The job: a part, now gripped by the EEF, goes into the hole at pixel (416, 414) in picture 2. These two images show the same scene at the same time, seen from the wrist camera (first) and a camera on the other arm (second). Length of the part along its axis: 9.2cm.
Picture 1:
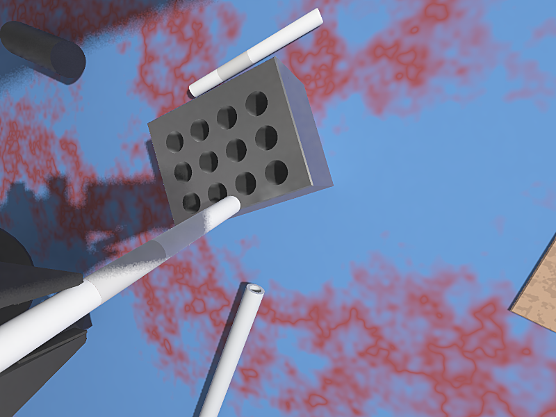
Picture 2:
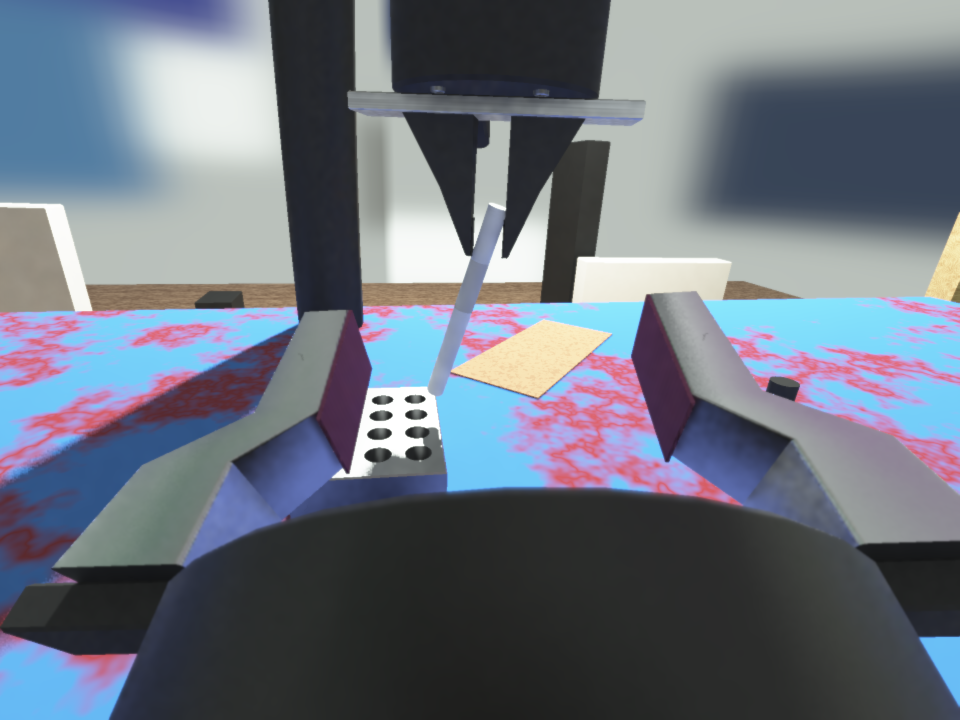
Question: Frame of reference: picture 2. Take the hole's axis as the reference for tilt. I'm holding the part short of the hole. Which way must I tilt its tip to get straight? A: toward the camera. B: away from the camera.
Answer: A
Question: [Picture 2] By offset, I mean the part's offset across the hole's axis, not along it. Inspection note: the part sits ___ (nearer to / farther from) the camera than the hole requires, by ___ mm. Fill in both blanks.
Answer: Nearer to, 1 mm
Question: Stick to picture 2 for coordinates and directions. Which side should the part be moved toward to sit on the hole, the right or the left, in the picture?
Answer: left
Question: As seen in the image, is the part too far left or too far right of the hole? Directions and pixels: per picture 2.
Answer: Too far right
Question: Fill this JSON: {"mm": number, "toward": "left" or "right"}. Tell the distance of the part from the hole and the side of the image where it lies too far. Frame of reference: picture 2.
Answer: {"mm": 9, "toward": "right"}
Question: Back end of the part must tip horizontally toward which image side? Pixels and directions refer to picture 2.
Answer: Left
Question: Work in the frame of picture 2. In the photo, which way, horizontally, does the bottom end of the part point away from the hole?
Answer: Left
